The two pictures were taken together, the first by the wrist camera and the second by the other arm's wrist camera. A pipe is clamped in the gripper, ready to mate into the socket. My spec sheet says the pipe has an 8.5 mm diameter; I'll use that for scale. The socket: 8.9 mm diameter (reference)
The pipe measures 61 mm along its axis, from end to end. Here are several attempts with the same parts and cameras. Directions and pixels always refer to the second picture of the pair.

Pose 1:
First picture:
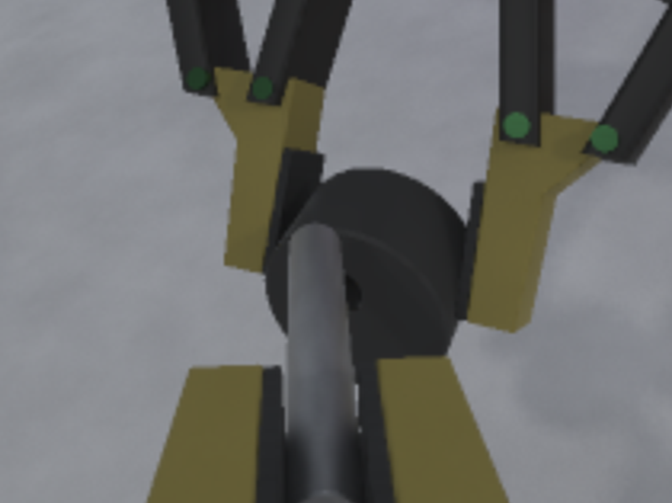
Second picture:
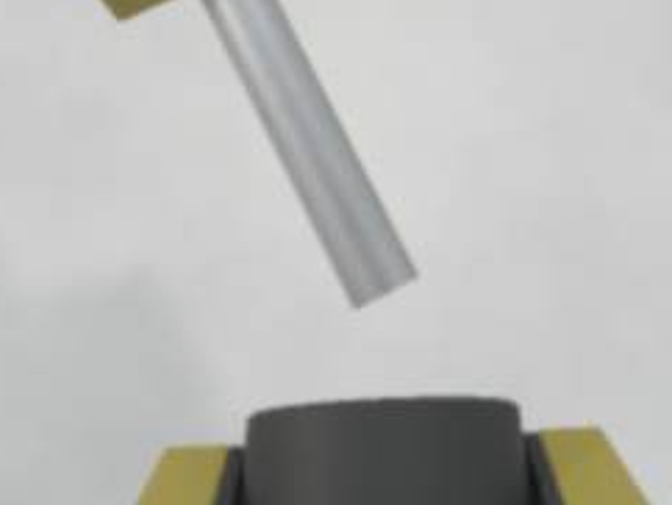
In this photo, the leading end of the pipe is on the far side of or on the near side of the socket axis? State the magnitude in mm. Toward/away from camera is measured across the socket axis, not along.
Near side, 18.4 mm
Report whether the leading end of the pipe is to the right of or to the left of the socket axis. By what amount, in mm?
Left, 1.1 mm
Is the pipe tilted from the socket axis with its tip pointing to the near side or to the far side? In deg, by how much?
Far side, 13 degrees
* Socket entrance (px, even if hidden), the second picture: (401, 405)

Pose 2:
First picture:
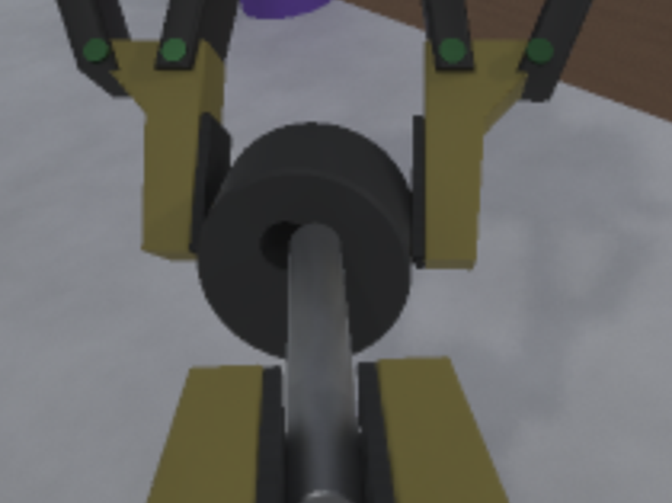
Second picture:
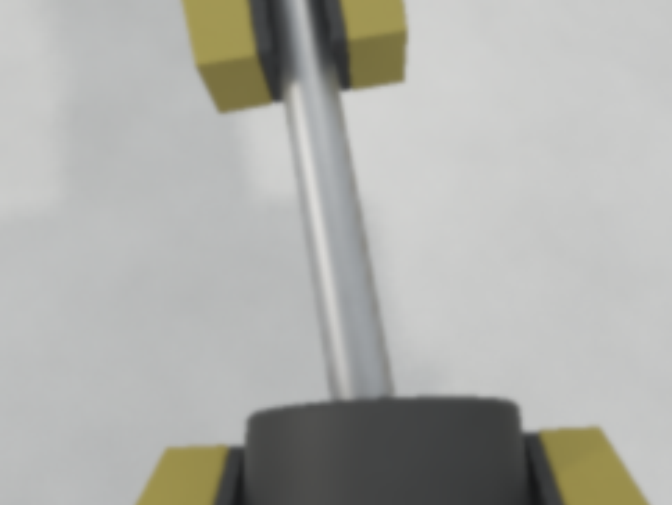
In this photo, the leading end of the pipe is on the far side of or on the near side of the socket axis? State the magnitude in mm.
Near side, 0.5 mm
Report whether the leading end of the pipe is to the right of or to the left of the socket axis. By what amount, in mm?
Left, 4.8 mm
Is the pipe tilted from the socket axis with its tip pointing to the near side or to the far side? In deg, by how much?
Far side, 3 degrees
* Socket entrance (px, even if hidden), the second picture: (401, 405)

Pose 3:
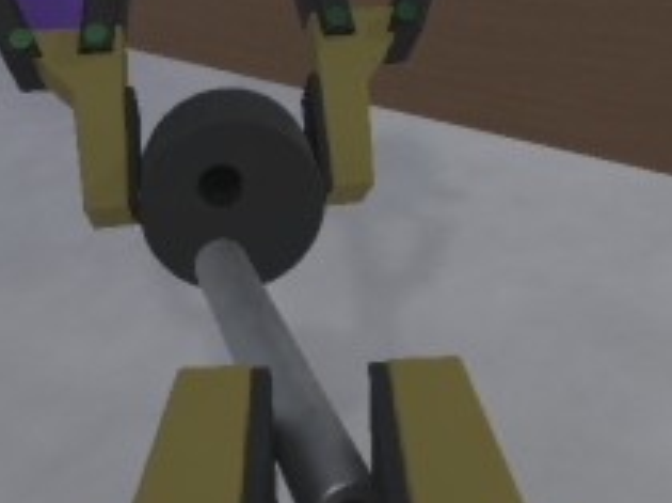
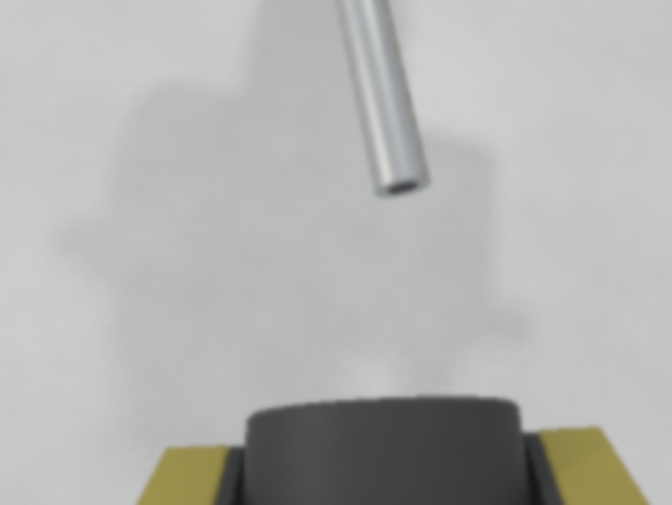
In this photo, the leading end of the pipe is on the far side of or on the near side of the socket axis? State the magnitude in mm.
Far side, 1.1 mm
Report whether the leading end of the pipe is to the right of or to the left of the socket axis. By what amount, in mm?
Right, 1.7 mm
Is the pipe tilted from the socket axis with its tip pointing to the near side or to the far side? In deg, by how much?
Far side, 1 degree
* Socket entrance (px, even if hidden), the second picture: (401, 405)

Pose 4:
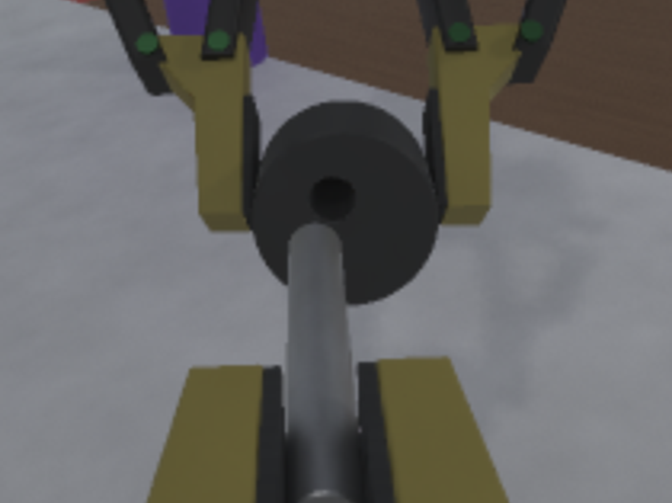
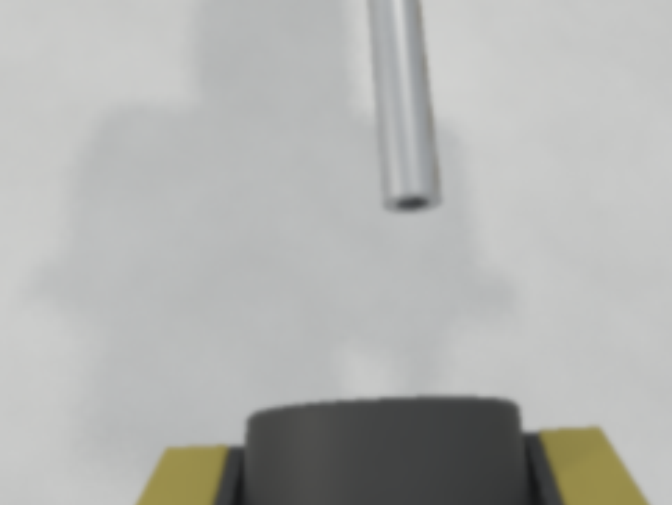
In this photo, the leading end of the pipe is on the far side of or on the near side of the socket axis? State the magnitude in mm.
Near side, 2.3 mm
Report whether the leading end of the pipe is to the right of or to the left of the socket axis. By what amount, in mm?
Right, 2.9 mm
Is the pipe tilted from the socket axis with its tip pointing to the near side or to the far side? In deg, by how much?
Near side, 2 degrees
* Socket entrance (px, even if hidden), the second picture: (401, 405)

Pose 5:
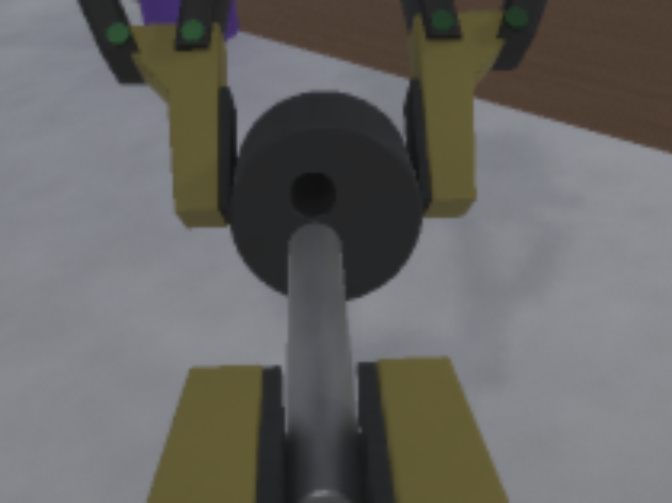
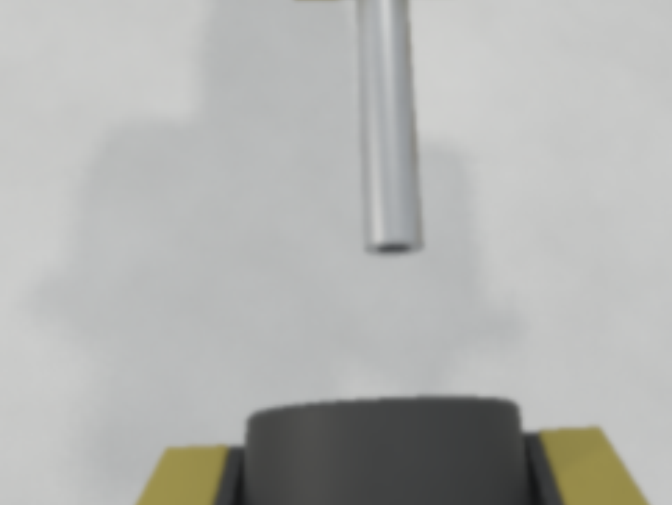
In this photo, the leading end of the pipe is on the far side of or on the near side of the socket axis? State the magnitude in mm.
0.0 mm
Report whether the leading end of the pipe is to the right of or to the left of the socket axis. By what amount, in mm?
0.0 mm
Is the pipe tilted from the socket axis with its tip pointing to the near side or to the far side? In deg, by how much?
0 degrees
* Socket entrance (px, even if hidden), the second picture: (401, 405)

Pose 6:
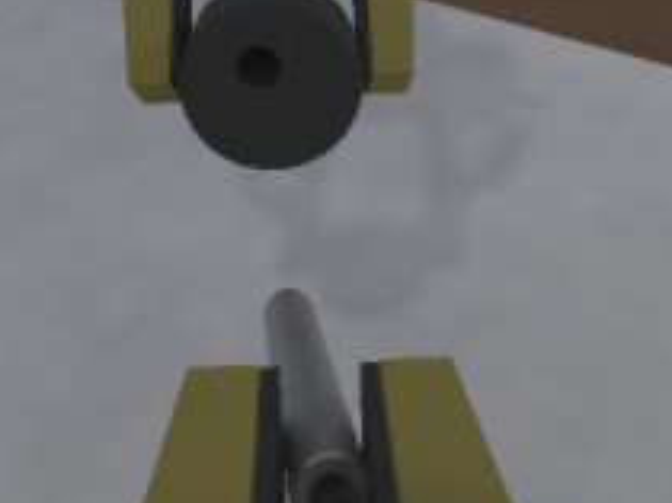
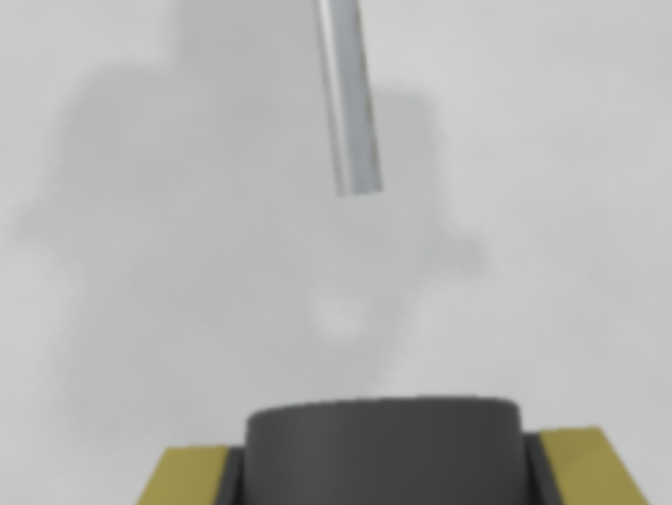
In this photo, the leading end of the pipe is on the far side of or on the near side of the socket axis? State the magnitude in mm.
Far side, 28.9 mm
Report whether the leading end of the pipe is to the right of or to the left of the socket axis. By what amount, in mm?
Left, 4.9 mm
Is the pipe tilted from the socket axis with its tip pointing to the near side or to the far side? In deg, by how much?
Far side, 18 degrees
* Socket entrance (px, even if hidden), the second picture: (401, 405)
